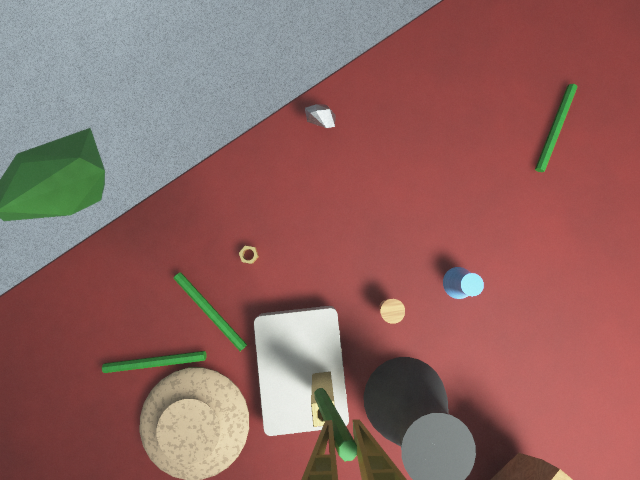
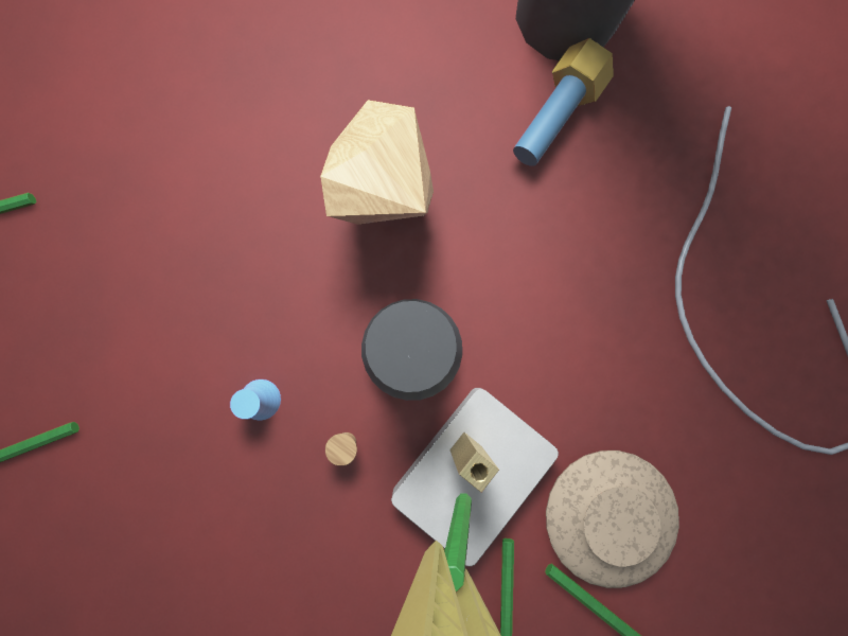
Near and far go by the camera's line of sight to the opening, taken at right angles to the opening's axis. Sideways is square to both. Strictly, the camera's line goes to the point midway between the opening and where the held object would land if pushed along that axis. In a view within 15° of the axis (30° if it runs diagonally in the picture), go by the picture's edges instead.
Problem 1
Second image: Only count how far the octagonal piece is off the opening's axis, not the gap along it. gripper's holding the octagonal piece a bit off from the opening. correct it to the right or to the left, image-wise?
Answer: to the right
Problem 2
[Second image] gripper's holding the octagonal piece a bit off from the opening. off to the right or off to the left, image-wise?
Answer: to the left
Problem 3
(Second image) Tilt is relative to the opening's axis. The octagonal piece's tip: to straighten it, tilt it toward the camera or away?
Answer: Toward, by 4.7°.
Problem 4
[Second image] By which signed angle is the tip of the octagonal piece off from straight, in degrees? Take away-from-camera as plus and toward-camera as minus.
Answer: +4.7°
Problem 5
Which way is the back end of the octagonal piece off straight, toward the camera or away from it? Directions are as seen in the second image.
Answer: Toward the camera, by 4.7°.
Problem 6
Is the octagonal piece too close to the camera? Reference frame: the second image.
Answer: No.
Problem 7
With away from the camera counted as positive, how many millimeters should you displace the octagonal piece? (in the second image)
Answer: -6.7 mm
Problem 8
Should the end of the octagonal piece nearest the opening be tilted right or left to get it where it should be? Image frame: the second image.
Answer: left
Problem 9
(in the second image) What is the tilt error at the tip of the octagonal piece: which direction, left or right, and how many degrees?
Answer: Right, 7.4°
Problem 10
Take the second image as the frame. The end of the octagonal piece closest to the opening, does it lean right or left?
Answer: It leans right.
